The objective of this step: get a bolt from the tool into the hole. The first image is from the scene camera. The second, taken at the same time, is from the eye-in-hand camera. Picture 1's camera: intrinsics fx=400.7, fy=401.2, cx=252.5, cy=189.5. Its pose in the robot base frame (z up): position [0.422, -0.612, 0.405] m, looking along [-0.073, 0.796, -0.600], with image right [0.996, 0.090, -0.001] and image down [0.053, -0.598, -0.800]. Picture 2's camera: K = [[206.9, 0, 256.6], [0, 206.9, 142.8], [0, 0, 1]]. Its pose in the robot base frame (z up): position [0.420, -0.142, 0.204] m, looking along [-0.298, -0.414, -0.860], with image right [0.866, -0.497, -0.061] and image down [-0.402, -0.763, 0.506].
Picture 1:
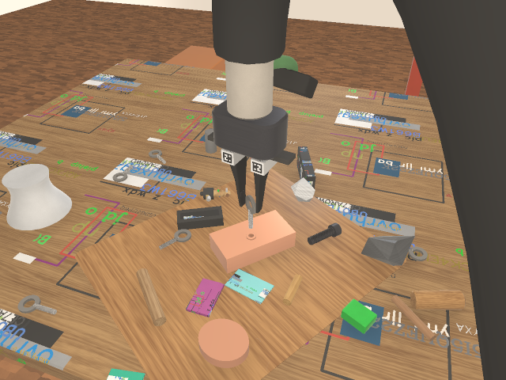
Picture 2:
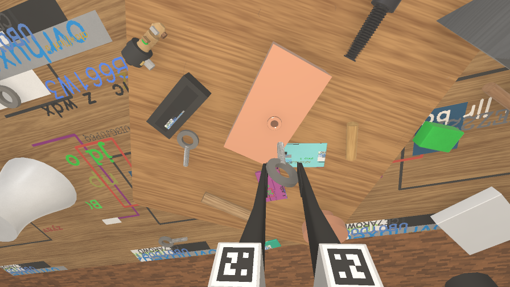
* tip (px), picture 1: (250, 227)
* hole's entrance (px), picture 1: (251, 235)
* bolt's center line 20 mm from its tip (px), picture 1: (250, 215)
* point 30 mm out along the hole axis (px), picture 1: (251, 218)
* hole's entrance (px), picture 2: (274, 124)
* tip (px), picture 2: (280, 144)
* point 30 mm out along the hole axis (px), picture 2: (274, 140)
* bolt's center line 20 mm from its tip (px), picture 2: (281, 157)
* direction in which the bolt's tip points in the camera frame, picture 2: [0.06, -0.50, 0.86]
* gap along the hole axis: 23 mm
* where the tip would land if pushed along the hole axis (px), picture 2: (279, 132)
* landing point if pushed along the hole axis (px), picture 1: (250, 240)
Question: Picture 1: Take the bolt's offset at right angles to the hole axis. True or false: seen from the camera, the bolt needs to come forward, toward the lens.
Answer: False
